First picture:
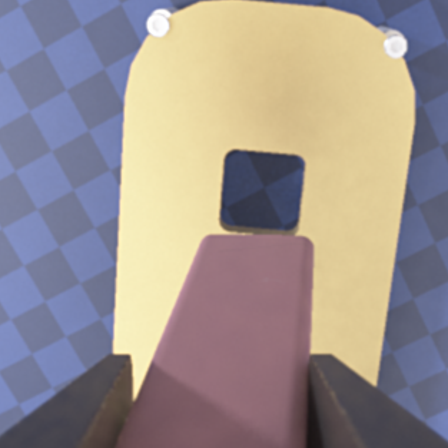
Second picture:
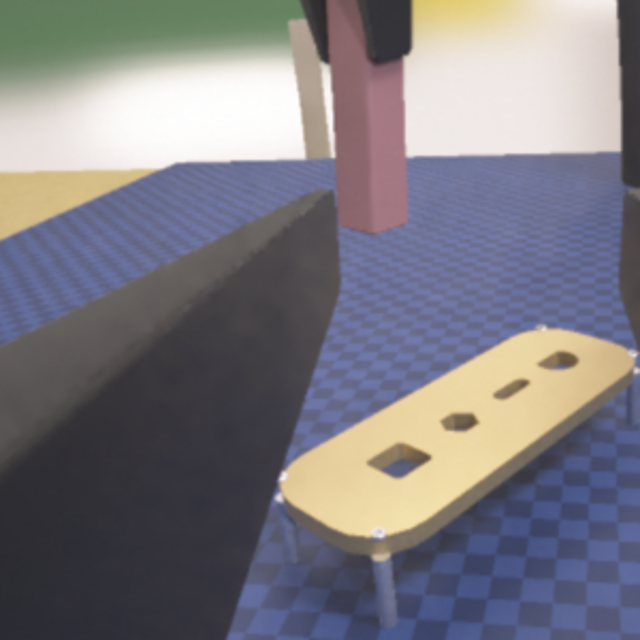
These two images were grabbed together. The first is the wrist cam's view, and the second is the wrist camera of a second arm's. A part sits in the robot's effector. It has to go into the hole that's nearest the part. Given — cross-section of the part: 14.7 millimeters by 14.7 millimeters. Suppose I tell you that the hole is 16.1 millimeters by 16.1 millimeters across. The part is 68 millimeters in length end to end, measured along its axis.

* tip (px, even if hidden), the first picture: [256, 289]
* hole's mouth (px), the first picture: [261, 193]
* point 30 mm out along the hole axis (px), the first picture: [260, 224]
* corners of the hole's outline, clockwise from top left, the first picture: [224, 147], [307, 155], [298, 238], [217, 231]
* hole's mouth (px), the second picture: [399, 460]
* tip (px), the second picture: [373, 225]
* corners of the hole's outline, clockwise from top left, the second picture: [362, 463], [400, 440], [435, 456], [398, 481]
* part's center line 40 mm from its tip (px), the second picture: [367, 80]
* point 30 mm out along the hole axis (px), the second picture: [390, 374]
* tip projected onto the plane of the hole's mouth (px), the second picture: [397, 461]
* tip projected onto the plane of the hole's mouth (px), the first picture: [262, 188]

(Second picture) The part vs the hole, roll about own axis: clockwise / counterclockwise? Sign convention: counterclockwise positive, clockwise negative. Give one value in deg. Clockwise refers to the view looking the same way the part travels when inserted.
5

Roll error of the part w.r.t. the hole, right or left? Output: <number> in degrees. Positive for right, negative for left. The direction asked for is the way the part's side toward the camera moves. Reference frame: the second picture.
5

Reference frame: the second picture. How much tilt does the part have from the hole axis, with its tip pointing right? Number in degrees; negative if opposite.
-3

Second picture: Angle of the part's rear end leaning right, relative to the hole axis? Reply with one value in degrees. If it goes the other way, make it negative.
3

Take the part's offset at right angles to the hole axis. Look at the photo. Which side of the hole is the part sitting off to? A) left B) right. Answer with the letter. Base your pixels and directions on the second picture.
A

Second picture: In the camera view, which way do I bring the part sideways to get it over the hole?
To the right

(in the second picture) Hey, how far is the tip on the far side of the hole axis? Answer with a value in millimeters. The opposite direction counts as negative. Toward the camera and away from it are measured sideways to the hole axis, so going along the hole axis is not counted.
-1

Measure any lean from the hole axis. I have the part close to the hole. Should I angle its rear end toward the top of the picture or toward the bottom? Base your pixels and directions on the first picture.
Top

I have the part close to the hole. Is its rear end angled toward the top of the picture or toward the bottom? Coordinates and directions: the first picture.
Bottom
